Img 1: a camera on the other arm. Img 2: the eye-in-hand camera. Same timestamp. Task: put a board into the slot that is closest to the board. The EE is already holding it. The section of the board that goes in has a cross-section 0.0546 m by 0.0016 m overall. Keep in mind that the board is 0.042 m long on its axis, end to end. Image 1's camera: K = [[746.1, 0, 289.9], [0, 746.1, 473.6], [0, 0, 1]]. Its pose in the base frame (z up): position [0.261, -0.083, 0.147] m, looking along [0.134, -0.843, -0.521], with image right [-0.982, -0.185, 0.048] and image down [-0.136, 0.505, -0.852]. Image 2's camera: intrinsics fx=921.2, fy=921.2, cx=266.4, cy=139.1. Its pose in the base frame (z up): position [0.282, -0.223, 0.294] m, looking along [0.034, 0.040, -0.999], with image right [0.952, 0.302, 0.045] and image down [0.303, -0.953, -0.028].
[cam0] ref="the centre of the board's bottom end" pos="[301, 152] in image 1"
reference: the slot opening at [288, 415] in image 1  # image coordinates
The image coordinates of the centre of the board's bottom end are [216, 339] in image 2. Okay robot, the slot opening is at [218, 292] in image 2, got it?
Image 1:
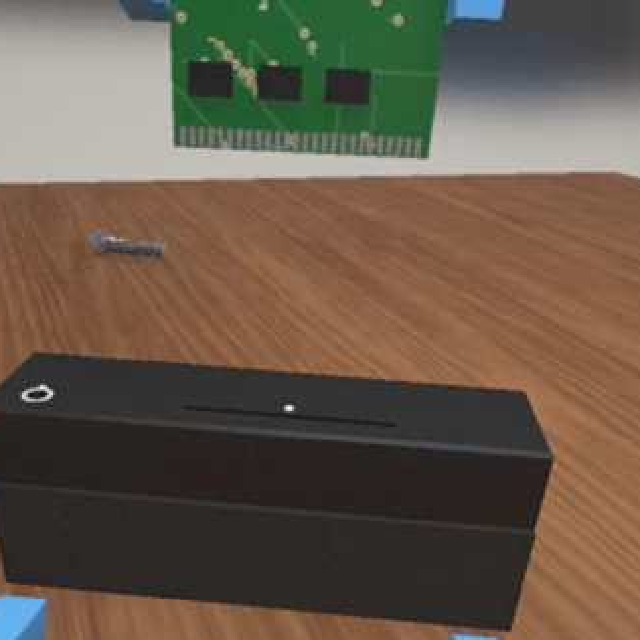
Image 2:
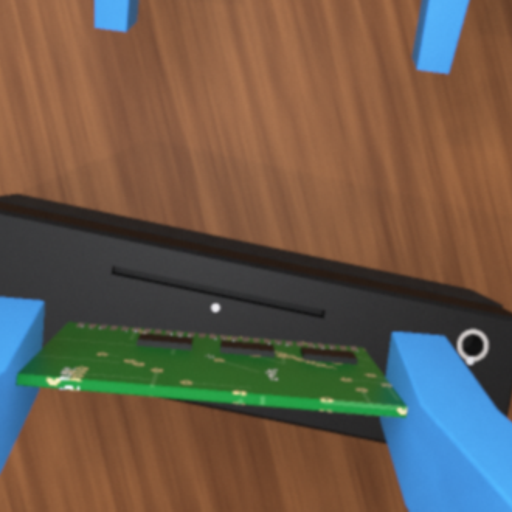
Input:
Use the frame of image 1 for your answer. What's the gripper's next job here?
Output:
Twist the board 7° clockwise, as seen from its tail end. Then slide it straight in.
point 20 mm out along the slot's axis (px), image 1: [291, 343]
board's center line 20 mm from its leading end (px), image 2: [215, 362]
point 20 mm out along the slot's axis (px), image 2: [218, 304]
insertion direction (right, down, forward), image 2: [-0.04, 0.03, 1.00]
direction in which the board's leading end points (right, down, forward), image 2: [-0.04, 0.03, 1.00]
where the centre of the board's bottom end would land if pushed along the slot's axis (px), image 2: [218, 291]
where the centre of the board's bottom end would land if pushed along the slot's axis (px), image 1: [288, 416]
